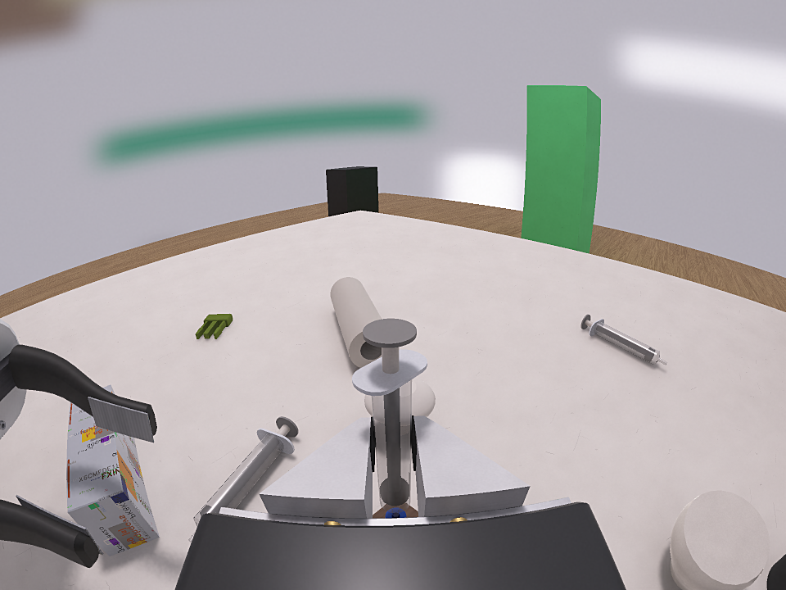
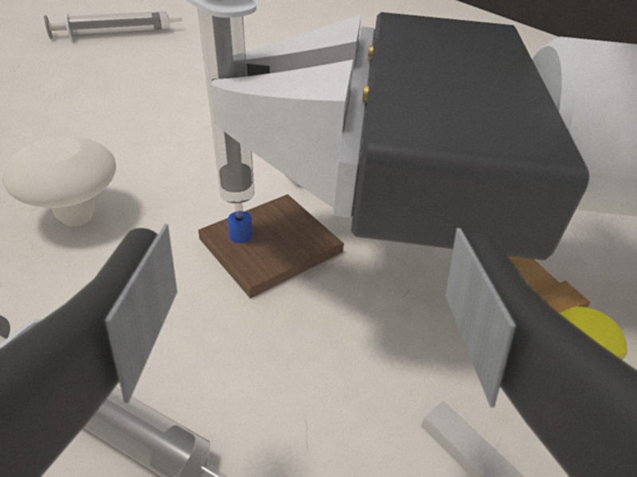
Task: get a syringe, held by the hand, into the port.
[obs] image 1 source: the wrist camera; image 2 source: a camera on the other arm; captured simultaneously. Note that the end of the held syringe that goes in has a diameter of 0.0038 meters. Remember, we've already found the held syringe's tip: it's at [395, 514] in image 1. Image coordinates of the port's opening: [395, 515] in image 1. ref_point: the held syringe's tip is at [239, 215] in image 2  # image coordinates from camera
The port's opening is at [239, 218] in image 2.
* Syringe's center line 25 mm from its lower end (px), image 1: [394, 485]
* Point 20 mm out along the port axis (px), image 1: [395, 494]
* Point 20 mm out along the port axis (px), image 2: [237, 180]
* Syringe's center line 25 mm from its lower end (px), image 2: [234, 167]
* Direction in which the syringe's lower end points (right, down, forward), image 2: [-0.03, 0.75, 0.66]
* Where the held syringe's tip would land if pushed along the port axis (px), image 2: [239, 218]
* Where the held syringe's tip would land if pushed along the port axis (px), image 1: [395, 515]
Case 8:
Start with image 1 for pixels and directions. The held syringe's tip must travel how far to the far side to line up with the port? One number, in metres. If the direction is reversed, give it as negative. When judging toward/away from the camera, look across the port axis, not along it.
0.000
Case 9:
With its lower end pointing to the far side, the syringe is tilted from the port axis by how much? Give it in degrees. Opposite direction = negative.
-1
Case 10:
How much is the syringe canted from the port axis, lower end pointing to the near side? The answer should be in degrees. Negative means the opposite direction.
+1
